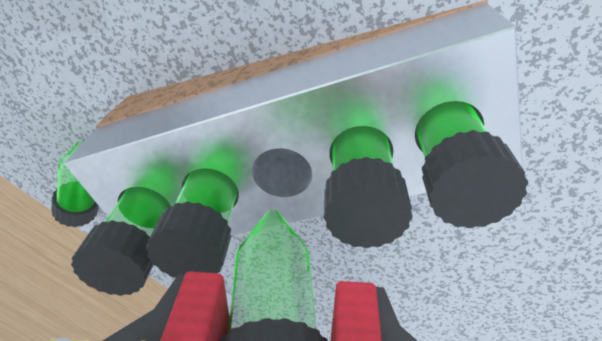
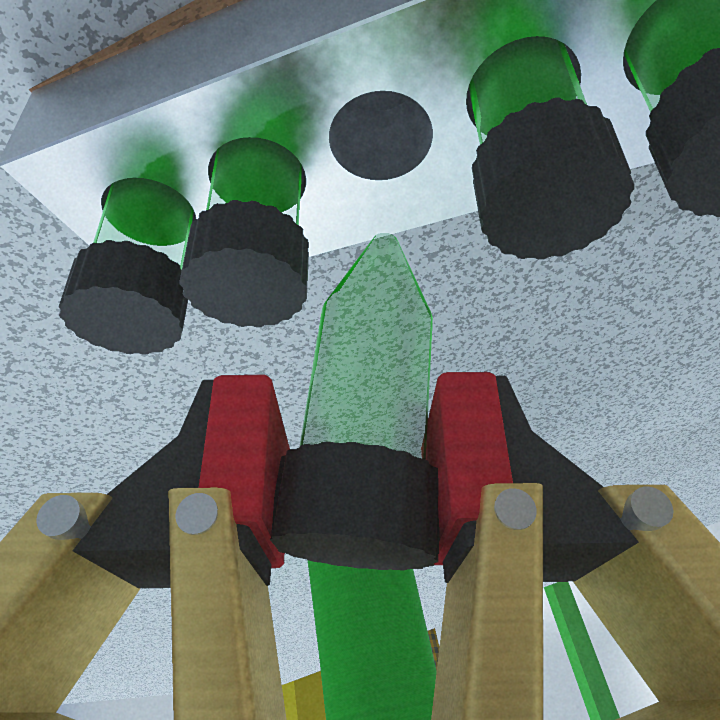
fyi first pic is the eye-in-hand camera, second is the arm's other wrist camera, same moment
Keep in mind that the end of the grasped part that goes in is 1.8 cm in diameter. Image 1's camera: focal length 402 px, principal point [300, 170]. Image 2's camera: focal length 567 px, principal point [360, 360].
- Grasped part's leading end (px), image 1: [273, 216]
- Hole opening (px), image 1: [282, 173]
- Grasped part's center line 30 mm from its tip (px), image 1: [272, 304]
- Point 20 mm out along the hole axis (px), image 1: [275, 214]
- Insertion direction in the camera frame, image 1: [0.06, -0.59, 0.81]
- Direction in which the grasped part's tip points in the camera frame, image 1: [-0.06, -0.54, 0.84]
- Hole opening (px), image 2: [380, 139]
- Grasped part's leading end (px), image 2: [385, 241]
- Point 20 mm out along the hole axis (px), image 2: [384, 212]
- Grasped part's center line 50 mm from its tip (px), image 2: [354, 529]
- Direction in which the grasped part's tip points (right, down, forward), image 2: [0.10, -0.87, 0.48]
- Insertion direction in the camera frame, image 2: [-0.02, -0.85, 0.53]
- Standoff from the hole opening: 24.1 mm
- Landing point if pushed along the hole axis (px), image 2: [380, 151]
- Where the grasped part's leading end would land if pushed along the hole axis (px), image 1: [281, 166]
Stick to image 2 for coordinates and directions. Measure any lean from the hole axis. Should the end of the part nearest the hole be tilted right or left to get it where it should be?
left
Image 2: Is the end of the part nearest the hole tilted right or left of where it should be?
right
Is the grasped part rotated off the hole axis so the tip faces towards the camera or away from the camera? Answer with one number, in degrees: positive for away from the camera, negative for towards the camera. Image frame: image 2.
-2
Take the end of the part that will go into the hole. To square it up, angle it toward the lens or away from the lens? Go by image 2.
Away from the lens
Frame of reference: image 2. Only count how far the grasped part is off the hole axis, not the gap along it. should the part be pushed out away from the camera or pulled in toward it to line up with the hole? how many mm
pulled in toward the camera, 3.0 mm
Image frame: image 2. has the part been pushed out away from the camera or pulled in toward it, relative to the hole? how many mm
pushed out away from the camera, 3.0 mm
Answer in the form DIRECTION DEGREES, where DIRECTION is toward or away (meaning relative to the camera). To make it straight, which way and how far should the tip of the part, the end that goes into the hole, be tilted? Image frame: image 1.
toward 4
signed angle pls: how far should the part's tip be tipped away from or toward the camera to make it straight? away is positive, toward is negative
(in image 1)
-4°
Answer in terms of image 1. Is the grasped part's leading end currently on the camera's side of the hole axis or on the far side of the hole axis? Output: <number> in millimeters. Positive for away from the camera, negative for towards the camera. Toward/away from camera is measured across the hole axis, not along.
-2.9
